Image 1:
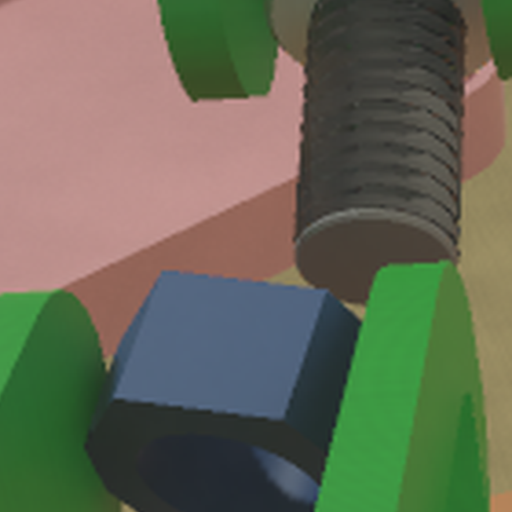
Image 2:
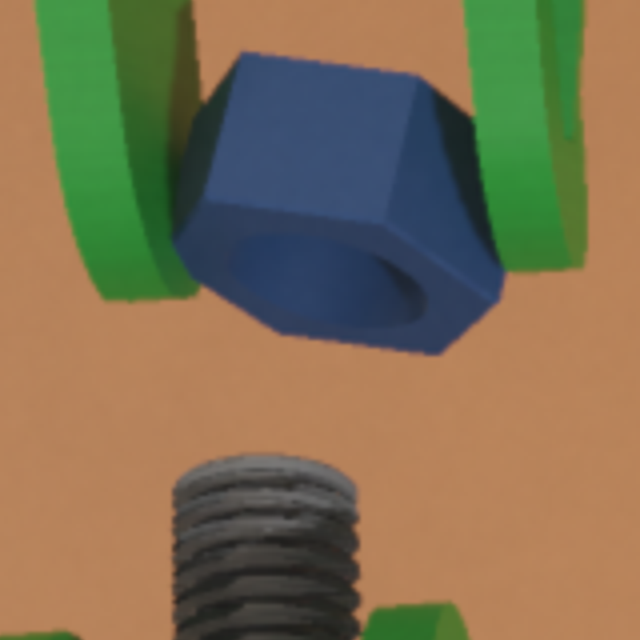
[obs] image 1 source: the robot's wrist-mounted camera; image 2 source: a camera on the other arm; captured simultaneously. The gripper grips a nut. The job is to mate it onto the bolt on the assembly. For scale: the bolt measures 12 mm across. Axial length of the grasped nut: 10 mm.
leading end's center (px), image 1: (277, 358)
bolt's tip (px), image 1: (376, 264)
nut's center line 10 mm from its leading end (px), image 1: (233, 484)
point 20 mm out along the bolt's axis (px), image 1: (364, 504)
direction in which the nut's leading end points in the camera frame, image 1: [0.16, -0.82, 0.55]
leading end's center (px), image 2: (327, 282)
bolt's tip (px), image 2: (266, 488)
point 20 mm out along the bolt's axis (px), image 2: (264, 207)
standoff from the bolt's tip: 11.4 mm
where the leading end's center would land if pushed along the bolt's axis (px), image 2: (329, 447)
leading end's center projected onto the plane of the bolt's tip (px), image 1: (286, 223)

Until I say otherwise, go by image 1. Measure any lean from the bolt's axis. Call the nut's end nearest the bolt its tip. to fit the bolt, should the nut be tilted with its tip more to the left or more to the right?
left

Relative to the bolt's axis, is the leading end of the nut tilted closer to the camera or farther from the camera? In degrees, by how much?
closer, 3°

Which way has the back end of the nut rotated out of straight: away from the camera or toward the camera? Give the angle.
Away from the camera, 3°

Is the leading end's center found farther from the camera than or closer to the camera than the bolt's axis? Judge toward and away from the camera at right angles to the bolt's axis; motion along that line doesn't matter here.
closer

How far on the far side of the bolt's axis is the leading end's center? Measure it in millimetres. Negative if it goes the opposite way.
-4.2
